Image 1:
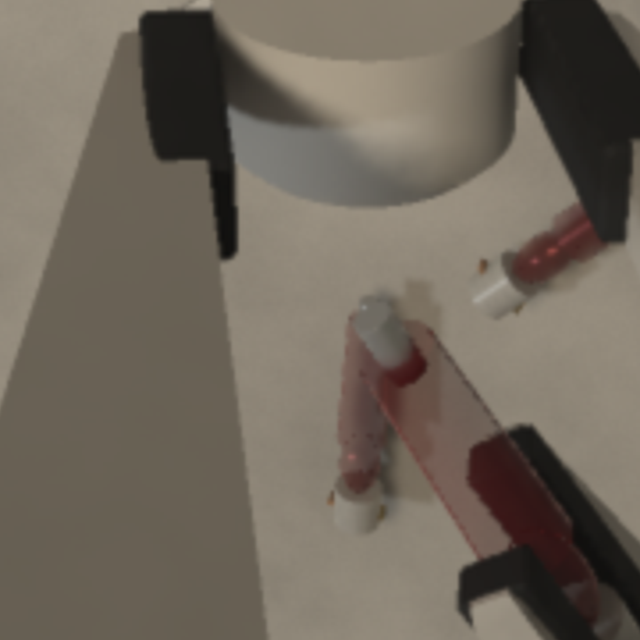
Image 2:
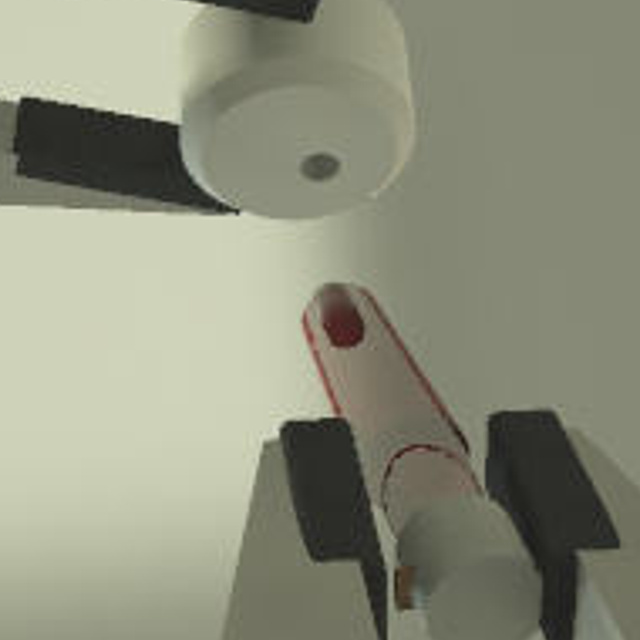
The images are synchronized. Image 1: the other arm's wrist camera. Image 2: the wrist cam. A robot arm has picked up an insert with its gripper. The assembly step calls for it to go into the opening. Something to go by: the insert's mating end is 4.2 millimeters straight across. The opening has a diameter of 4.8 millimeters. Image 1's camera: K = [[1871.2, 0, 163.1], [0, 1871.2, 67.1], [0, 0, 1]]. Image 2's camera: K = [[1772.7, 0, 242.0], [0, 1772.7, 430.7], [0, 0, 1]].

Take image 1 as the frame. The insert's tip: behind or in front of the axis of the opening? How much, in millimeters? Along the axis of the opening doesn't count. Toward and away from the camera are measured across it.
0.6 mm in front
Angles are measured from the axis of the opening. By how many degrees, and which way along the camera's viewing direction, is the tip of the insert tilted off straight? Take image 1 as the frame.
5.9° toward the camera
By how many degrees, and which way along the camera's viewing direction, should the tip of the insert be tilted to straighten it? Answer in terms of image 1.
5.9° away from the camera
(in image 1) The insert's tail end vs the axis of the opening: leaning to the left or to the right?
right
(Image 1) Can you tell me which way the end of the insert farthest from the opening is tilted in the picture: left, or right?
Right
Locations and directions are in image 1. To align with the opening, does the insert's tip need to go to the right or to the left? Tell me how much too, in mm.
2.8 mm left
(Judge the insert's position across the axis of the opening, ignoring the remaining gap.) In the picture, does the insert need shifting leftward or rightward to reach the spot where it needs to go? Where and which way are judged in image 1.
It needs shifting leftward.
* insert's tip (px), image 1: (372, 316)
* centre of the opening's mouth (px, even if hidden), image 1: (344, 126)
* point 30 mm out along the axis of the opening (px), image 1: (343, 377)
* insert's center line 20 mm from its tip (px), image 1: (458, 444)
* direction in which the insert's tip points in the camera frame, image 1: [-0.51, -0.73, -0.45]
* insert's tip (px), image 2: (330, 298)
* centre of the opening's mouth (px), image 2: (320, 167)
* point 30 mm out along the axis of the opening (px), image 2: (336, 373)
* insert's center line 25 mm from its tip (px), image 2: (383, 404)
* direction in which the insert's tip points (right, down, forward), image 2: [-0.17, -0.48, 0.86]
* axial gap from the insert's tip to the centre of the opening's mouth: 21.8 mm
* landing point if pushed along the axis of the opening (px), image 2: (318, 151)
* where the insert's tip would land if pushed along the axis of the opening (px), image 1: (374, 129)
